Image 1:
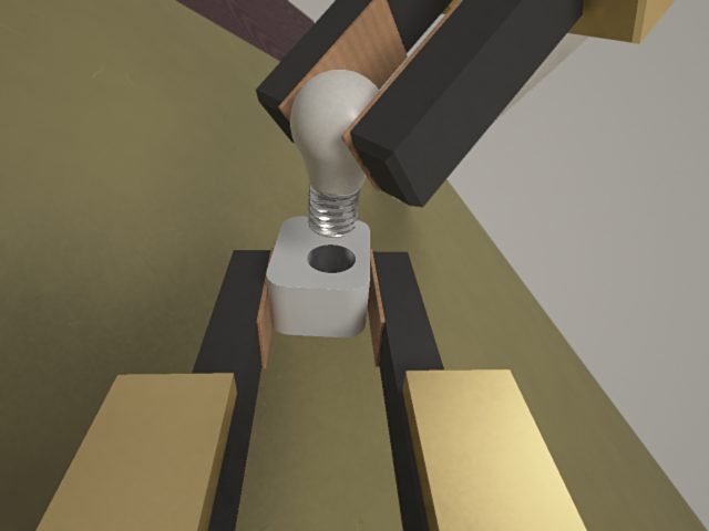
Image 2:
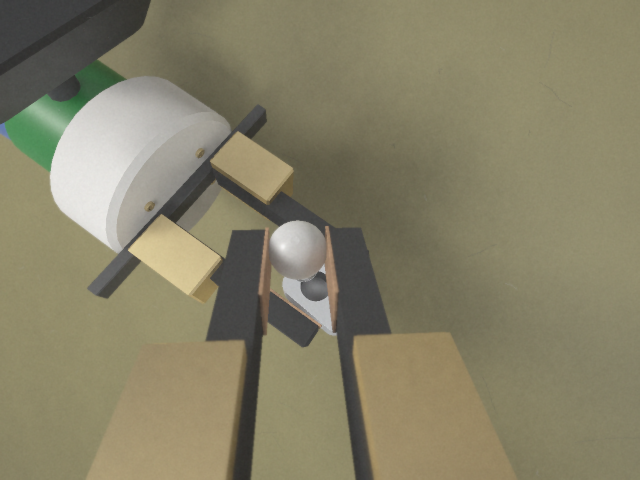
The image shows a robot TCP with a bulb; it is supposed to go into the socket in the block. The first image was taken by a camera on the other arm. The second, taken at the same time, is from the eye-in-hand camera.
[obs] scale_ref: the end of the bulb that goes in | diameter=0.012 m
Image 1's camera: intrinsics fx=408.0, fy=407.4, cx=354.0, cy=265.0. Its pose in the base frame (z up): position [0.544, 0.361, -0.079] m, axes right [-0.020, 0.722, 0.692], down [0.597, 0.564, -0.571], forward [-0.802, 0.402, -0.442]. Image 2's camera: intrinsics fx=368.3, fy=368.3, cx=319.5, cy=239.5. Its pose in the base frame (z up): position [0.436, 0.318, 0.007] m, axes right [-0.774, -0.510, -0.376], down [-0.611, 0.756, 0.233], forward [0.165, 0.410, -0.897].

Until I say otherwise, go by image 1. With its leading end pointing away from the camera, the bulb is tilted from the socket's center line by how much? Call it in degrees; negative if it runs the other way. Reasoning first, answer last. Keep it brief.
Leading end at (332, 224)
30 mm back along its center line: (342, 98)
If it were straight, that would be at (334, 94)
The difference has a component of 2.8 px closer to the camera
At about 1.36 px/mm, that's 2.8 / 1.36 = 2.1 mm
Its back end leans asin(2.1 / 30) = 4° that way, so its leading end points farther from the camera
=> 4
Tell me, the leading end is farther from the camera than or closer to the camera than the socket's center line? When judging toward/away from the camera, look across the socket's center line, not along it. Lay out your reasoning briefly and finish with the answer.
Leading end at (332, 224), socket at (331, 258)
Gap along the axis ≈ 15.1 mm
Pushed straight in, it lands at (331, 273)
Its miss has a component of 15.2 px closer to the camera
Scale that way ≈ 2.21 px/mm
Offset = 15.2 / 2.21 = 6.9 mm
=> closer
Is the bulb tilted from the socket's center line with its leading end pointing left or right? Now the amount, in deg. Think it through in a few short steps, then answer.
Leading end at (332, 224)
30 mm back along its center line: (342, 98)
If it were straight, that would be at (334, 94)
The difference has a component of 7.7 px right
At about 5.09 px/mm, that's 7.7 / 5.09 = 1.5 mm
Its back end leans asin(1.5 / 30) = 3° that way, so its leading end points left
=> left, 3°
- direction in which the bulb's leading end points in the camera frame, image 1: [-0.10, 0.75, 0.65]
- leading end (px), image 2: (303, 268)
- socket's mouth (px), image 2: (315, 285)
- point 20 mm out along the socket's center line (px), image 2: (317, 275)
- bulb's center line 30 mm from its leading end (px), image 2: (296, 245)
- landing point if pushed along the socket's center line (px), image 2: (303, 276)
